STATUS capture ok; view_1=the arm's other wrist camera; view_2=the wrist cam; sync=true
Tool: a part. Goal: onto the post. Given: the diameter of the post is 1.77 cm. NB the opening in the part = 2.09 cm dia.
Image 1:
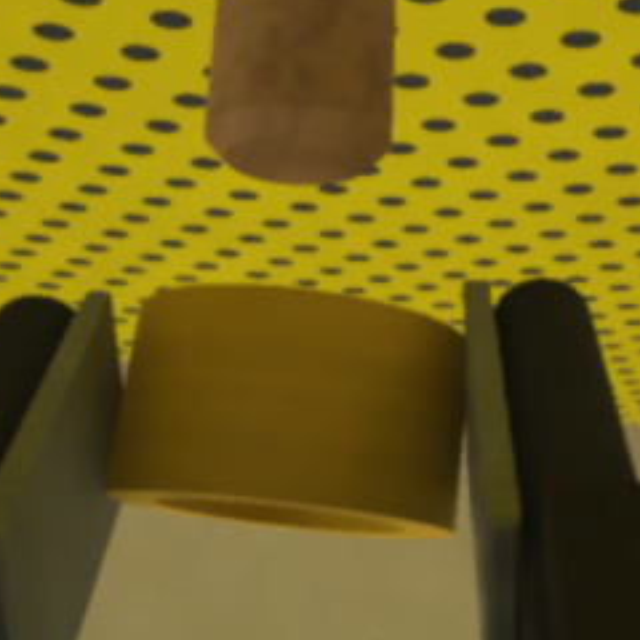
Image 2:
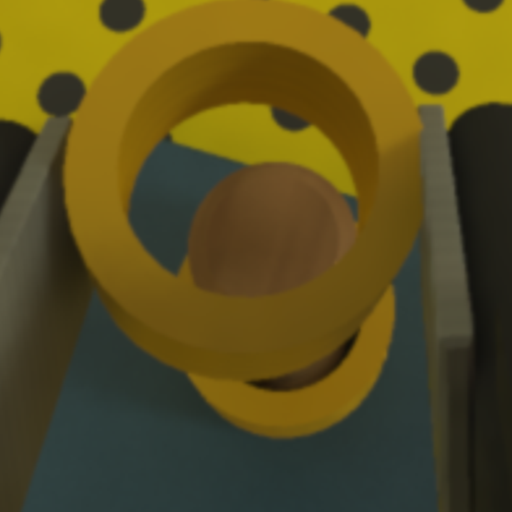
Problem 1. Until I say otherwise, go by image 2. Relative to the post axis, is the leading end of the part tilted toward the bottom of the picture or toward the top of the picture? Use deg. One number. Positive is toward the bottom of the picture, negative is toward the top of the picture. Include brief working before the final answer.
Leading end at (244, 212)
10 mm back along its center line: (247, 182)
If it were straight, that would be at (237, 183)
The difference has a component of 0.8 px toward the top of the picture
At about 11.77 px/mm, that's 0.8 / 11.77 = 0.1 mm
Its rear end leans asin(0.1 / 10) = 1° that way, so its leading end points toward the bottom of the picture
=> +1

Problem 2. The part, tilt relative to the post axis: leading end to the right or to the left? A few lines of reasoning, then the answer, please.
Leading end at (244, 212)
10 mm back along its center line: (247, 182)
If it were straight, that would be at (237, 183)
The difference has a component of 10.1 px to the right
At about 11.93 px/mm, that's 10.1 / 11.93 = 0.8 mm
Its rear end leans asin(0.8 / 10) = 5° that way, so its leading end points to the left
=> left

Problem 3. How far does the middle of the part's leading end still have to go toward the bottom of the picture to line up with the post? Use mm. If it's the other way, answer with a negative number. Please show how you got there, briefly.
Leading end at (244, 212), post at (272, 239)
Gap along the axis ≈ 16.0 mm
Pushed straight on, it lands at (253, 251)
Its miss has a component of 12.0 px toward the bottom of the picture
Scale that way ≈ 9.84 px/mm
Offset = 12.0 / 9.84 = 1.2 mm
=> -1.2
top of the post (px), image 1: (297, 161)
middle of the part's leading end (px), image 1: (306, 328)
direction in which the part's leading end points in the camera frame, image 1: [0.10, -0.91, 0.40]
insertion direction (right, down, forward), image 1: [0.02, -0.91, 0.41]
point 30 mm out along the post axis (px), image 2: (258, 155)
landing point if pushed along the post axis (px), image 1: (316, 157)

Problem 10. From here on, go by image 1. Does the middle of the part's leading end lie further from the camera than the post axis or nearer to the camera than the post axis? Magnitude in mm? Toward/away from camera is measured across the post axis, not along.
1.4 mm nearer

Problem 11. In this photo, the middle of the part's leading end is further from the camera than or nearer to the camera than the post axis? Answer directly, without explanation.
nearer

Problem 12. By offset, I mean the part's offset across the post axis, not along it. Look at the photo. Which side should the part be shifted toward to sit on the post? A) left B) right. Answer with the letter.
A

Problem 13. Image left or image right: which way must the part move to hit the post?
Image left
